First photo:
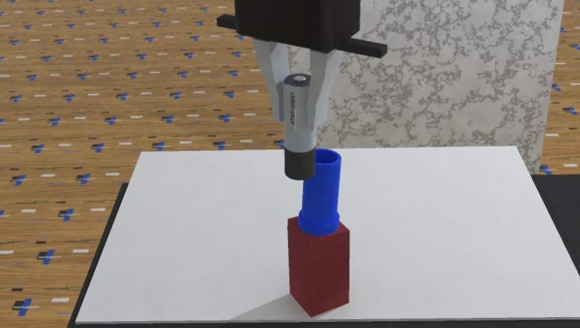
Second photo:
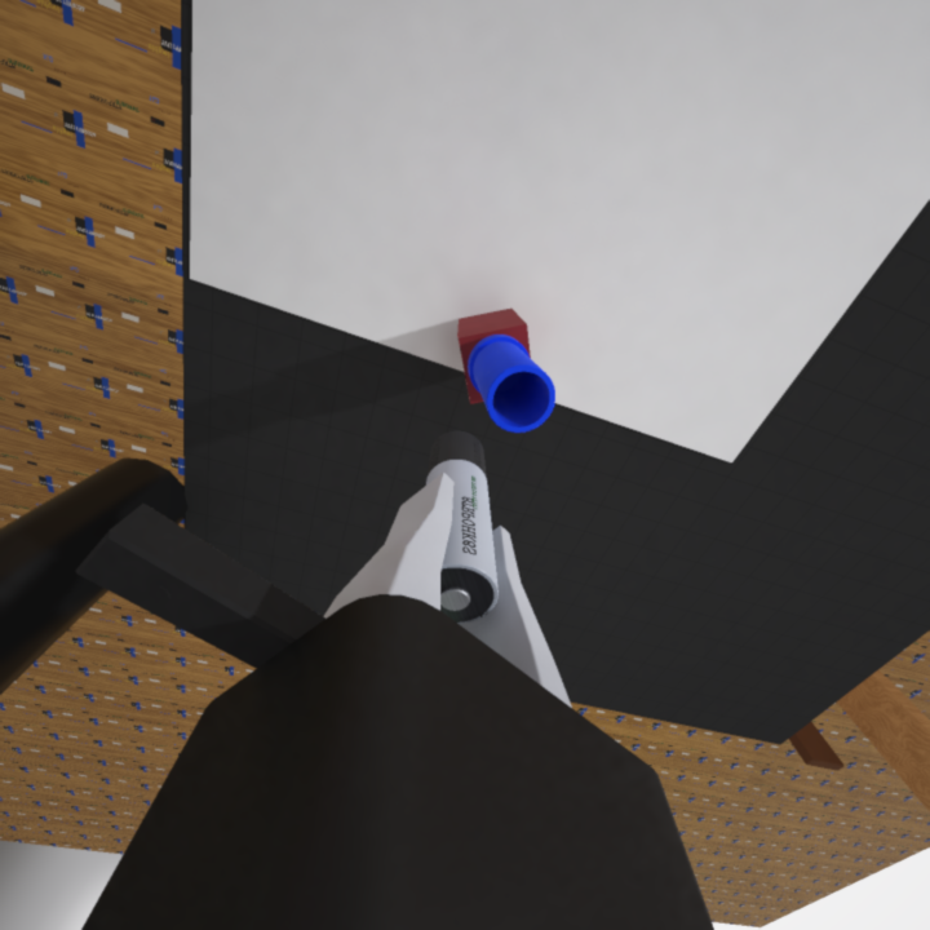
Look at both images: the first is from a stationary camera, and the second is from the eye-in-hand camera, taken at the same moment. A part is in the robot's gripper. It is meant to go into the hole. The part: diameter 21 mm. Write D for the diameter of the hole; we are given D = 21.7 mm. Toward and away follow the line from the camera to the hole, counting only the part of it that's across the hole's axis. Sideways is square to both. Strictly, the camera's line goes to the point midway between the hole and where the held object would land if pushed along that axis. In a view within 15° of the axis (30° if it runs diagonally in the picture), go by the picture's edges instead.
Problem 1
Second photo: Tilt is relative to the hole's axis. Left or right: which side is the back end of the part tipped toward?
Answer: Left

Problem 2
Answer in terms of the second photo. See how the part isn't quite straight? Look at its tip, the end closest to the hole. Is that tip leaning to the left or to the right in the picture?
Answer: Right

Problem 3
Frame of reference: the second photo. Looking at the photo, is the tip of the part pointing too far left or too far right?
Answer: It's pointing too far right.

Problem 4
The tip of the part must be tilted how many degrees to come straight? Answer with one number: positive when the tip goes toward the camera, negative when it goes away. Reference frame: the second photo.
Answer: -2°

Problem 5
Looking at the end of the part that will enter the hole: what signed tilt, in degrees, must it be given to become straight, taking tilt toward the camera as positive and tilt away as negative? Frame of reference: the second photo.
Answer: -2°

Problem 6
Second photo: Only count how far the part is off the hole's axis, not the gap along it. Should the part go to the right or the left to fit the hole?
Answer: It should go to the right.

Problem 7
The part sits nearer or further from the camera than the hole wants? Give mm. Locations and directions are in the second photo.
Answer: Further, 11.4 mm.

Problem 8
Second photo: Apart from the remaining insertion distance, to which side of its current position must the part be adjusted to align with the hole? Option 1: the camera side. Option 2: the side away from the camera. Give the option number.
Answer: 1
